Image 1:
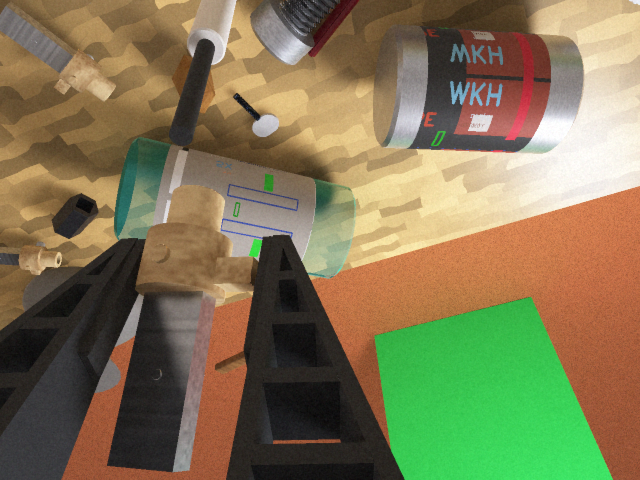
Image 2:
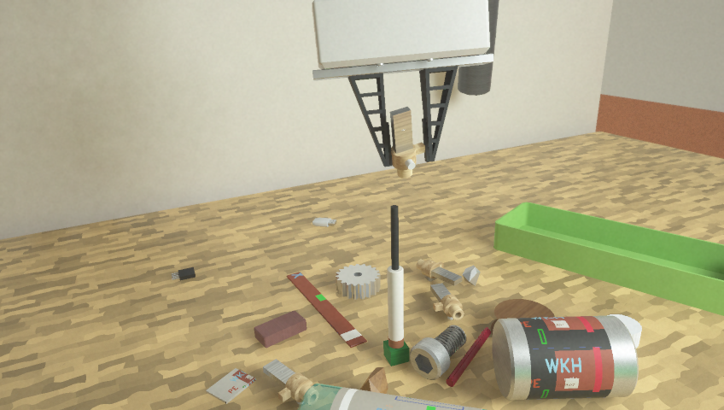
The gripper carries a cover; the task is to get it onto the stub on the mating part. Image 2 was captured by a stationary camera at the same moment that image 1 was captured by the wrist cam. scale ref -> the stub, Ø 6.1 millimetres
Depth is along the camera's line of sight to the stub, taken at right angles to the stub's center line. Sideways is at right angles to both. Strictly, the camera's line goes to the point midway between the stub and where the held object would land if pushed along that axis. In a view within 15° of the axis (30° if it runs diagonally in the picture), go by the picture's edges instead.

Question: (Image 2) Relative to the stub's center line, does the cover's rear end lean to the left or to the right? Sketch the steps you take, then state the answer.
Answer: Leading end at (404, 173)
50 mm back along its center line: (400, 117)
If it were straight, that would be at (404, 106)
The difference has a component of 4.1 px to the left
At about 1.44 px/mm, that's 4.1 / 1.44 = 2.8 mm
Its rear end leans asin(2.8 / 50) = 3° that way, so its leading end points to the right
=> left
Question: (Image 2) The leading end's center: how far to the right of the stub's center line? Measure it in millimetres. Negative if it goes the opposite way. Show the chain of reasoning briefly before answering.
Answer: Leading end at (404, 173), stub at (394, 206)
Gap along the axis ≈ 25.6 mm
Pushed straight on, it lands at (405, 205)
Its miss has a component of 10.7 px to the right
Scale that way ≈ 1.31 px/mm
Offset = 10.7 / 1.31 = 8.2 mm
=> 8.2
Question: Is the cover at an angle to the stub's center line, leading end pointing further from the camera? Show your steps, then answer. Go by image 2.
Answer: If it were straight, the cover would be seen about 72° from end-on
It's seen about 51° from end-on
Its rear end leans 72 - 51 = 21° nearer to the camera, so its leading end points further from the camera
=> yes
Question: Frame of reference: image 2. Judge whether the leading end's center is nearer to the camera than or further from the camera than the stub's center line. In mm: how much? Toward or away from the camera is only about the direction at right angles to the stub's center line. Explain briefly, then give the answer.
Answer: Image 2: leading end at (404, 173), stub at (394, 206)
Image 1: leading end at (199, 196), stub at (180, 136)
Let g be the gap along the axis, d the offset away from image 2's camera, and s the offset to the right in image 2
s ≈ 8.2 mm
In image 2 it looks 24.6 mm out along the axis: 0.93 g + 0.37 d = 24.6
In image 1 it looks 11.5 mm out along the axis: 0.59 g - 0.78 d - 0.23 s = 11.5
Solving: g = 25.6 mm, d = 2.2 mm
=> 2.2 mm further
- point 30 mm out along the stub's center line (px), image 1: (158, 214)
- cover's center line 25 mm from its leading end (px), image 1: (178, 305)
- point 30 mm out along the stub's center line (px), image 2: (393, 169)
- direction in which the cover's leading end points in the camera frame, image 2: [0.11, 0.73, 0.67]
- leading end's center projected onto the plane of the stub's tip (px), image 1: (212, 132)
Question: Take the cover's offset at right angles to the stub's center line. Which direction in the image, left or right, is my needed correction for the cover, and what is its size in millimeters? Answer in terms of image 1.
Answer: Left, 7.4 mm
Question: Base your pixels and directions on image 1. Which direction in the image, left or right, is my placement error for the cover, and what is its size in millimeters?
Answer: Right, 7.4 mm
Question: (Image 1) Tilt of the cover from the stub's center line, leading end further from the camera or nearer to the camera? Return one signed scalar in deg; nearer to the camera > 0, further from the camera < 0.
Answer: 22
